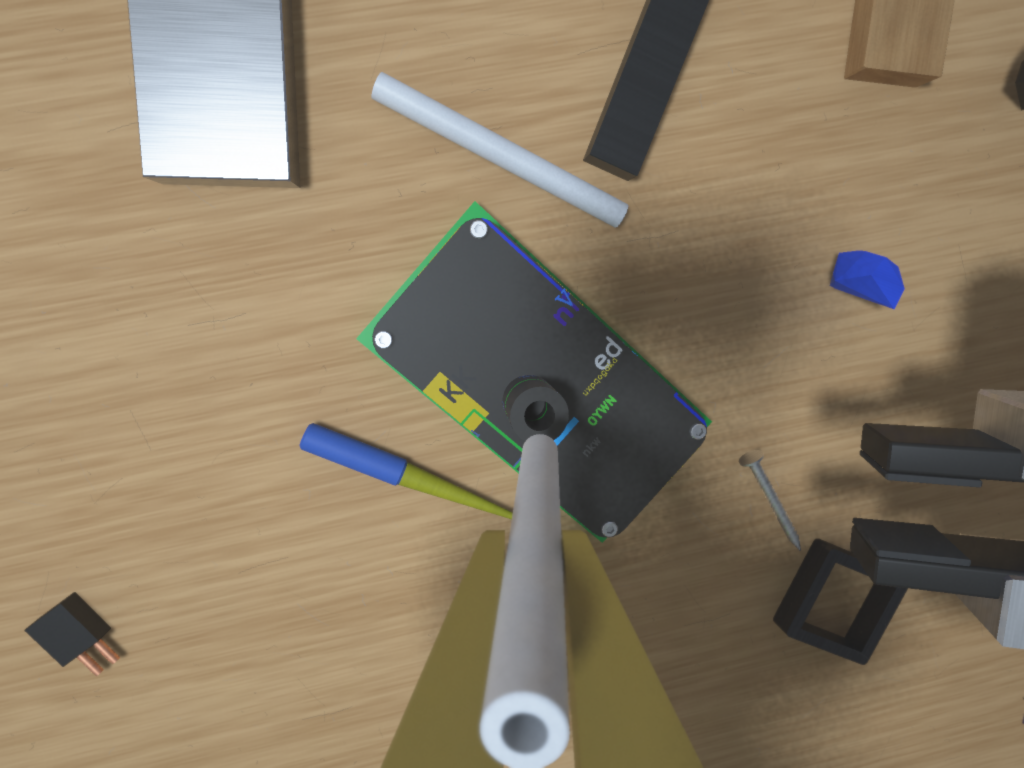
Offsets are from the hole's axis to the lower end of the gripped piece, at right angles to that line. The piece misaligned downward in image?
Yes
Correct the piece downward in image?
No
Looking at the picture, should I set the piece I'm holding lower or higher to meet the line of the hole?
higher
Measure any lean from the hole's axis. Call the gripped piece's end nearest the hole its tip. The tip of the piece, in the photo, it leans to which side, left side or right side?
right
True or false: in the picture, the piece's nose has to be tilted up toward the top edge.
False
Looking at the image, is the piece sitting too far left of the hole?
Yes
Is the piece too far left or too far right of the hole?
left
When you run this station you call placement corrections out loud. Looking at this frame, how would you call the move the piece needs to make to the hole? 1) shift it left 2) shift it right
2
